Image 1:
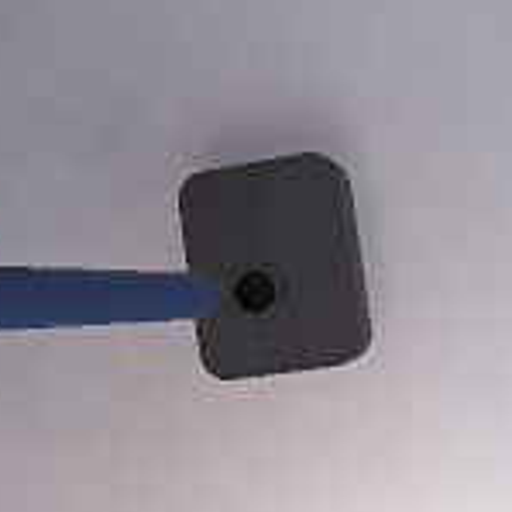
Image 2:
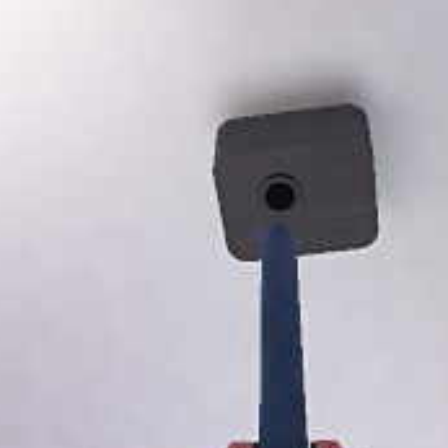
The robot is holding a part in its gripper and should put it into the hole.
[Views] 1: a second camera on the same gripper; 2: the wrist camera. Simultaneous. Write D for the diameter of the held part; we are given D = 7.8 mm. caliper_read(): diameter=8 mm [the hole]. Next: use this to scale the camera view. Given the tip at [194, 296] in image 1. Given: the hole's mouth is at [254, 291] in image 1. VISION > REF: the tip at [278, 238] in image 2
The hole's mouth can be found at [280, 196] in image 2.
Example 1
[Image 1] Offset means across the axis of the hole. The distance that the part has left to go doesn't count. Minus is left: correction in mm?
5 mm
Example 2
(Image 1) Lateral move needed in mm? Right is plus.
5 mm
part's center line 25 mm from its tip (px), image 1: [136, 296]
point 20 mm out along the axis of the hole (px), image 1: [233, 292]
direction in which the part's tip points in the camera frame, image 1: [0.42, -0.02, 0.91]
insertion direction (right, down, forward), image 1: [0.30, -0.02, 0.95]
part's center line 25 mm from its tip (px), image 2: [279, 286]
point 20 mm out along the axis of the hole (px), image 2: [280, 238]
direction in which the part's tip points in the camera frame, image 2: [-0.02, -0.59, 0.81]
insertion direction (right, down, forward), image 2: [-0.01, -0.69, 0.73]
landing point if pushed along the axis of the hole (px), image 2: [278, 178]
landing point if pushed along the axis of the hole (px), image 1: [228, 294]
